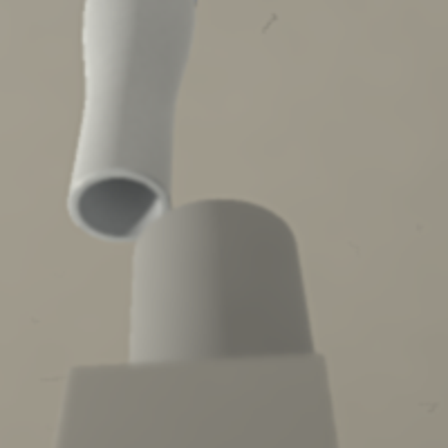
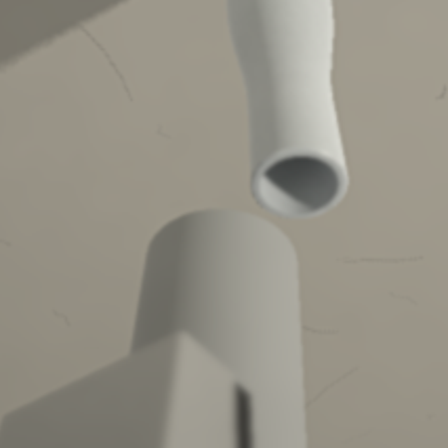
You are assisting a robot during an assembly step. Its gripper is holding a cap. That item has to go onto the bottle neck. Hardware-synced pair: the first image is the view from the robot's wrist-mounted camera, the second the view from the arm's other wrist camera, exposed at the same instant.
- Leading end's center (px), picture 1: (215, 253)
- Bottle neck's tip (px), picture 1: (119, 207)
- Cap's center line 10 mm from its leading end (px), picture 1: (221, 343)
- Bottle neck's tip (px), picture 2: (299, 185)
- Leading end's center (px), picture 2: (221, 261)
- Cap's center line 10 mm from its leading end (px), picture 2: (216, 343)
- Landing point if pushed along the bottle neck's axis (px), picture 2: (221, 218)
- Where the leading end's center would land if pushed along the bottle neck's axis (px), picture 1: (214, 207)
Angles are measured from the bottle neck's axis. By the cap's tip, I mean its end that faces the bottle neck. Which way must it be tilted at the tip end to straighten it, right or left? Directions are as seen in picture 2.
left
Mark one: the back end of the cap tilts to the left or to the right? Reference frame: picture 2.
left
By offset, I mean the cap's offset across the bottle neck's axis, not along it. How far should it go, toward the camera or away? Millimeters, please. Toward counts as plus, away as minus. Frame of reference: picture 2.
+4.6 mm
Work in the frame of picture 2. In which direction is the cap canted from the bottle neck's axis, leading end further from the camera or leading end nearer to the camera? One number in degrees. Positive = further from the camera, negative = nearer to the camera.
1
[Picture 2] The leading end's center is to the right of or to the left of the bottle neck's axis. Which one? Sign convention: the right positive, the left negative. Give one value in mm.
-9.1
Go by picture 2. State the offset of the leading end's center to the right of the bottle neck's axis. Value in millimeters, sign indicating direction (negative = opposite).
-9.1
